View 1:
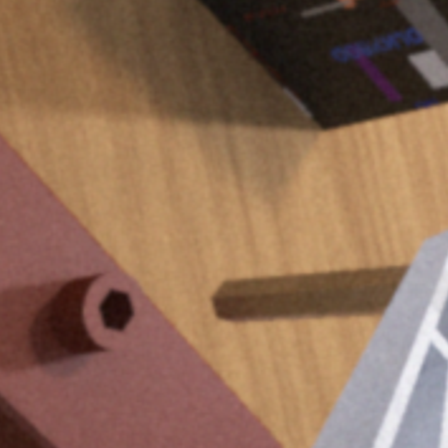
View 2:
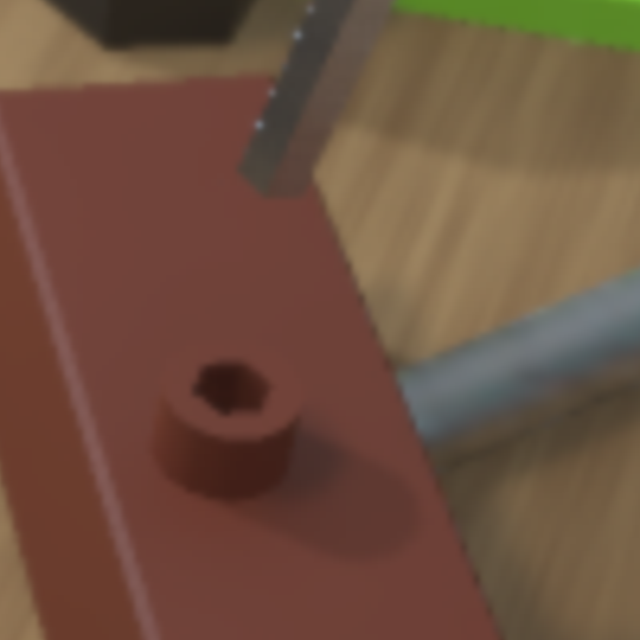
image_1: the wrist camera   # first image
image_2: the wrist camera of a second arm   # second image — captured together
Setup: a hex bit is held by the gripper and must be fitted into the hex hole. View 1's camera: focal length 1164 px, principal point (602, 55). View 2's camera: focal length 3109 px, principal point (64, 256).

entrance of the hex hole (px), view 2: (232, 387)
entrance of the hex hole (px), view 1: (116, 310)
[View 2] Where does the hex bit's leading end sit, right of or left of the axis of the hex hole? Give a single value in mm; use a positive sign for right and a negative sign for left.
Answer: 0.0
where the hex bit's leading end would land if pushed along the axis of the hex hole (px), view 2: (234, 376)
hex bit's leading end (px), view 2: (272, 176)
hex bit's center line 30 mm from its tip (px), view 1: (349, 293)
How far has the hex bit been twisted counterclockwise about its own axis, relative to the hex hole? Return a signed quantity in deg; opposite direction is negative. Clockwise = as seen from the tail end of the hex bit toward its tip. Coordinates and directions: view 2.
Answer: 1
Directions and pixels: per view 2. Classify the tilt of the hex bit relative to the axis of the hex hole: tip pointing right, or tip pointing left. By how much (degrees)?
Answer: left, 11°
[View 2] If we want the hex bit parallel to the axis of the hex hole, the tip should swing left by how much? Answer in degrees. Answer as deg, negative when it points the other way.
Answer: -11
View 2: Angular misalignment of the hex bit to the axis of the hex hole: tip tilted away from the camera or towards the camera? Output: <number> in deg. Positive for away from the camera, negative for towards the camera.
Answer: 1
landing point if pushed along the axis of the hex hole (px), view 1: (119, 318)
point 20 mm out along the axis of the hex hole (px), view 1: (201, 296)
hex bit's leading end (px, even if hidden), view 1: (227, 301)
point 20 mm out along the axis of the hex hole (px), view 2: (262, 230)
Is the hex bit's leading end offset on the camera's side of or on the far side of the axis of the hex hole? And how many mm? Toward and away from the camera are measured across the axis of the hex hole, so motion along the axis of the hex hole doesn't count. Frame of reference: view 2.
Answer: far side, 1.5 mm
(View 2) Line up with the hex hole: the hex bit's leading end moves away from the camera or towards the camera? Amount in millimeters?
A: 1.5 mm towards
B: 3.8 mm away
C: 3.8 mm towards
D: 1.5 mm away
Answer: A
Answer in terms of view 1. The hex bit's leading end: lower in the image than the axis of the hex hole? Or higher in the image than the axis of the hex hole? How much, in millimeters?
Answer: lower, 1.4 mm
